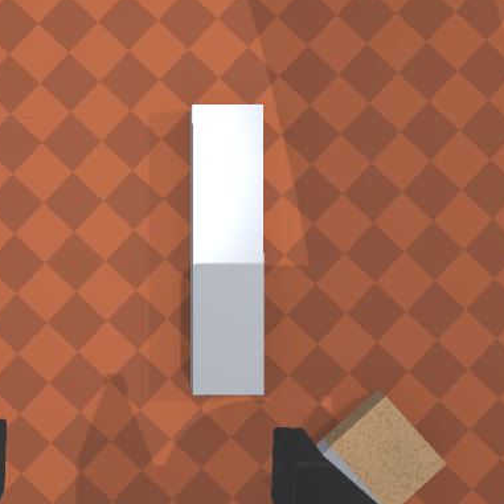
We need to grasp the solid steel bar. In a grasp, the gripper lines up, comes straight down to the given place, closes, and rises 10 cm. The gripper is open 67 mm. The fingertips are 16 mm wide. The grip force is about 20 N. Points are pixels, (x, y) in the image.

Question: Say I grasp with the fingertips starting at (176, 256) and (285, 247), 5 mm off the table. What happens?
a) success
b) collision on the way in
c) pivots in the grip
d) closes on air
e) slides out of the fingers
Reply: a
